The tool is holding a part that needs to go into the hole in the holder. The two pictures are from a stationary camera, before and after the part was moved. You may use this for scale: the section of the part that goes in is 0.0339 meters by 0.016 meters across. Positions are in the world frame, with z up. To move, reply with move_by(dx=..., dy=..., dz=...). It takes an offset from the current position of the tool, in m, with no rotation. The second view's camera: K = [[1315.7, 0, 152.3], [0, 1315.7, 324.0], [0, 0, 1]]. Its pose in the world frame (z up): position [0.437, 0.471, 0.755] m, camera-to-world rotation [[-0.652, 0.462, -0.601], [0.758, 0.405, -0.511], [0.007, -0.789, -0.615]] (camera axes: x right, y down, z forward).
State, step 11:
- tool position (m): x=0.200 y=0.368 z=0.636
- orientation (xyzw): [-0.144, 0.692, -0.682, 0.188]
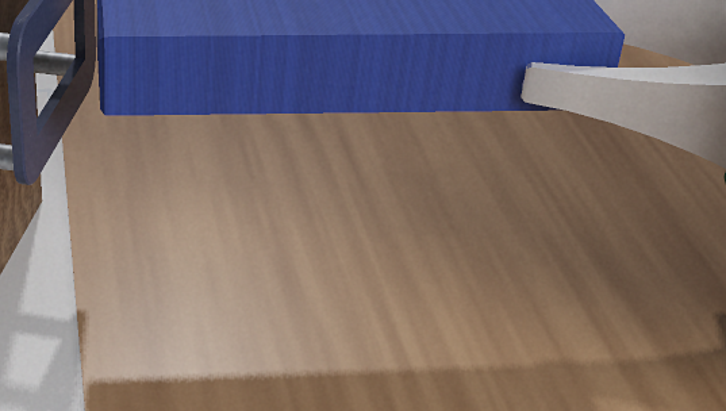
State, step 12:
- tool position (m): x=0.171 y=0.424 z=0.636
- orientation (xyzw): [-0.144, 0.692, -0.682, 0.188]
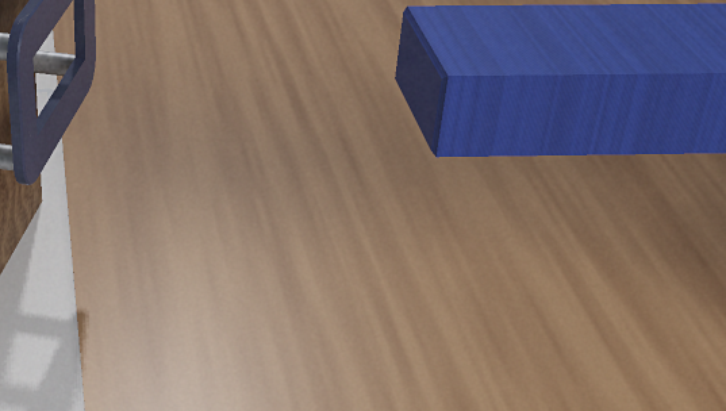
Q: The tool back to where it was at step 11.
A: move_by(dx=0.029, dy=-0.056, dz=0.000)
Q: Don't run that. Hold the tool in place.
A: move_by(dx=0.000, dy=0.000, dz=0.000)
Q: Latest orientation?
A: [-0.144, 0.692, -0.682, 0.188]
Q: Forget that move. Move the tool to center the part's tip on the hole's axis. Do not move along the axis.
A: move_by(dx=-0.002, dy=-0.001, dz=-0.006)
